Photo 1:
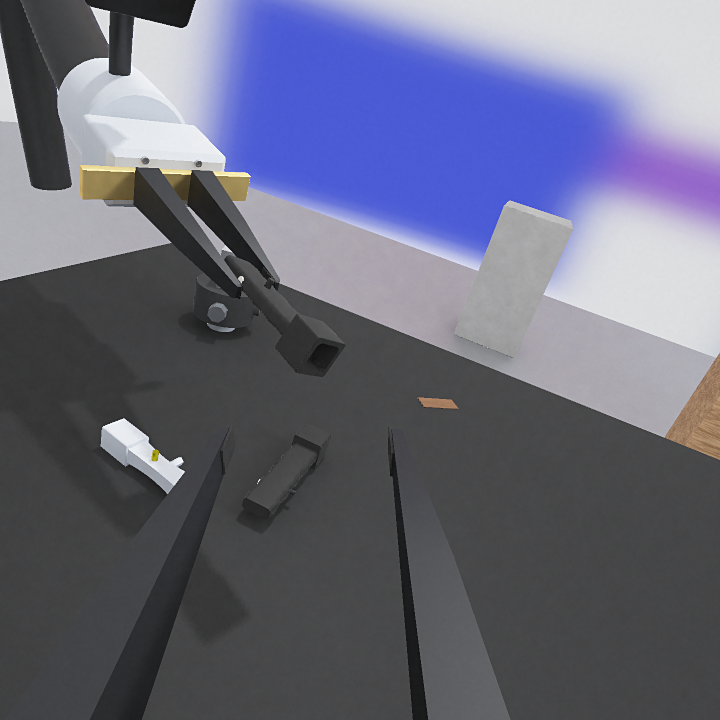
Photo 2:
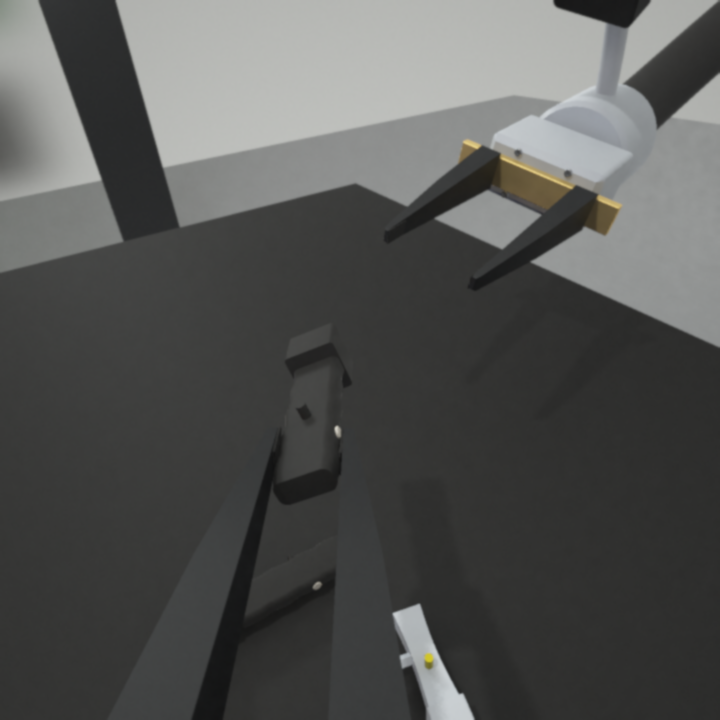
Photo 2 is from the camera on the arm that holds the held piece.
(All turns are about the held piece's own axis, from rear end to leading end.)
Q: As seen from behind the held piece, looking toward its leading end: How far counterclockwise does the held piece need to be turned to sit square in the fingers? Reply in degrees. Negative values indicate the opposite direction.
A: -23.7
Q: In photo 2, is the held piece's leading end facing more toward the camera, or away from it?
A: Away
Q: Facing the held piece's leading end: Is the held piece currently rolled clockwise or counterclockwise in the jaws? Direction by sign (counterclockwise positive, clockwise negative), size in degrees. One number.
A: -23.7
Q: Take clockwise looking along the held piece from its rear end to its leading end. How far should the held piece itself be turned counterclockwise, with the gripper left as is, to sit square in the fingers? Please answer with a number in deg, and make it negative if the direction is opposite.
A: -23.7
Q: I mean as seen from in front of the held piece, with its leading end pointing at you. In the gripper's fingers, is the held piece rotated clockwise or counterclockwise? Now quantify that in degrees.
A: Clockwise, 23.7°
